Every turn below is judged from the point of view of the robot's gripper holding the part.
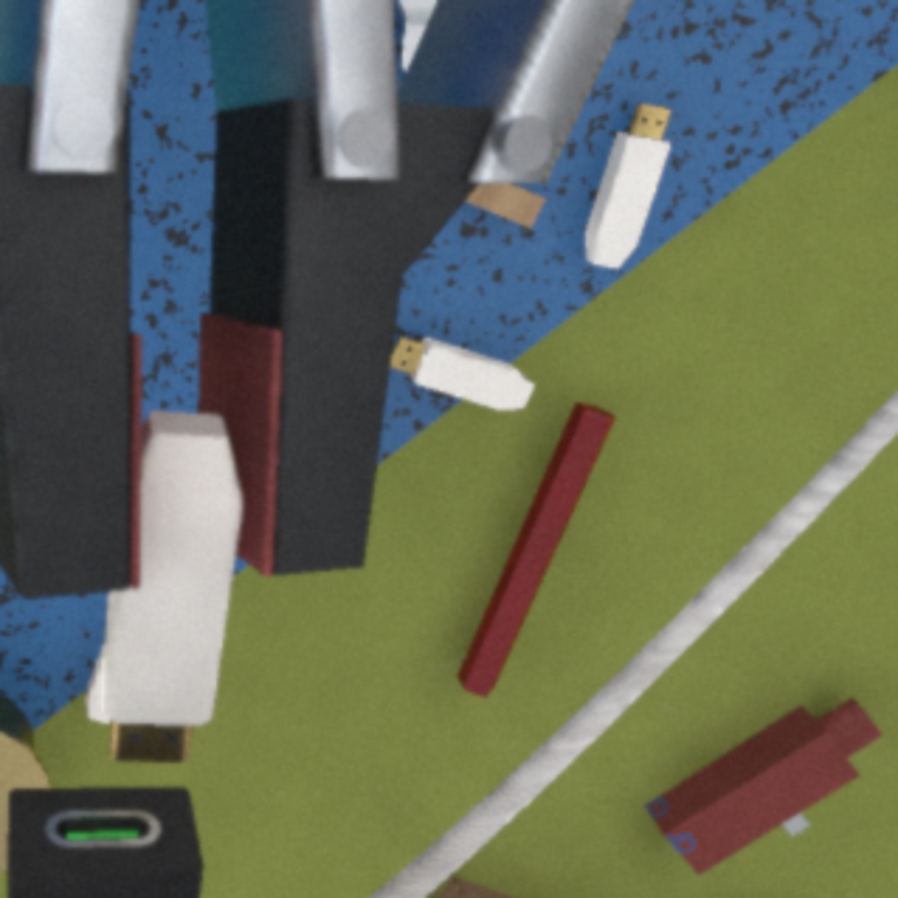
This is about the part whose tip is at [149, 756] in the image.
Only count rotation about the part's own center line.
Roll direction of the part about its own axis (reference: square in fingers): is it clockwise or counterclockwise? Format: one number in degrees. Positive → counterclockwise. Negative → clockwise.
-14
